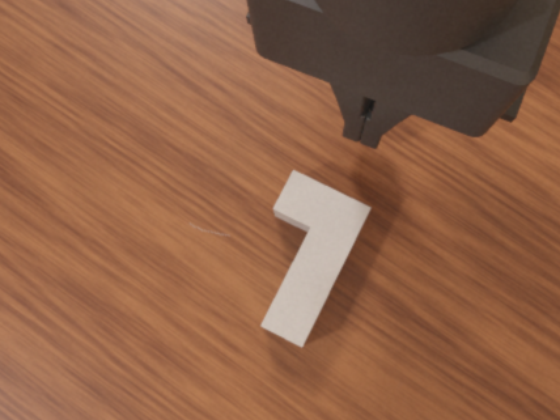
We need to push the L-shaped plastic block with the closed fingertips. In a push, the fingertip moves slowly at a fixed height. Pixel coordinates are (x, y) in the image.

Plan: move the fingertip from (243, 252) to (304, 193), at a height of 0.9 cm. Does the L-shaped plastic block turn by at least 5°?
Yes
